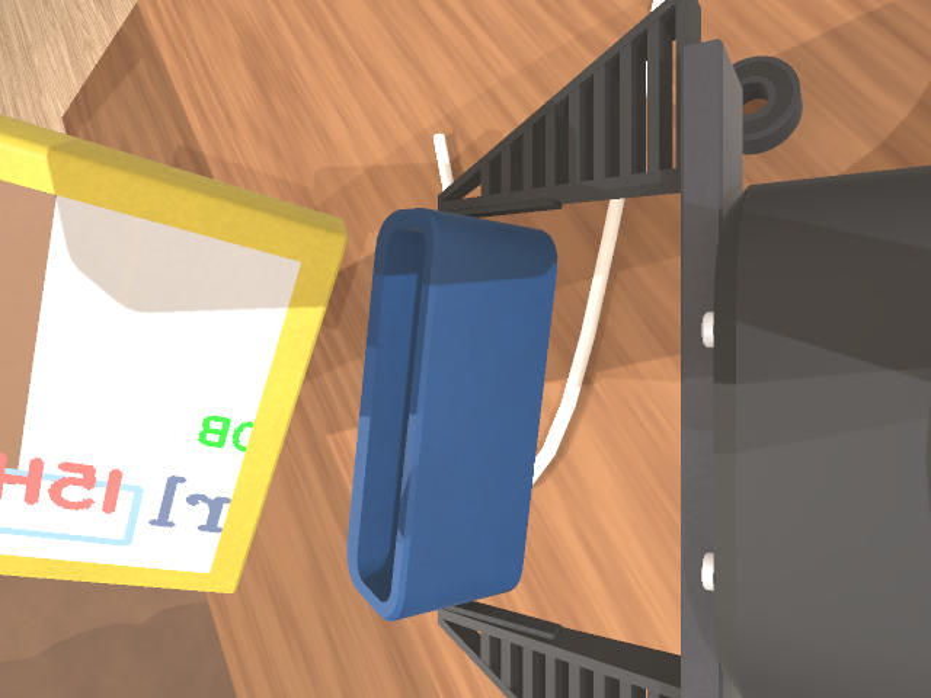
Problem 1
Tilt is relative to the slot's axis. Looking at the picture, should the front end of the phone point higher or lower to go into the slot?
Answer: higher
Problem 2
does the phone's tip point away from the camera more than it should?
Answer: no
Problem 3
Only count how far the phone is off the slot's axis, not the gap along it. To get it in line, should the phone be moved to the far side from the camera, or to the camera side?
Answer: To the far side from the camera, 10.4 mm.
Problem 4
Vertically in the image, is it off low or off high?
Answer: Low
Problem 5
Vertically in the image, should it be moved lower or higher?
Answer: Higher
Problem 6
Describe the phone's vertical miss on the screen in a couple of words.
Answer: Too far down
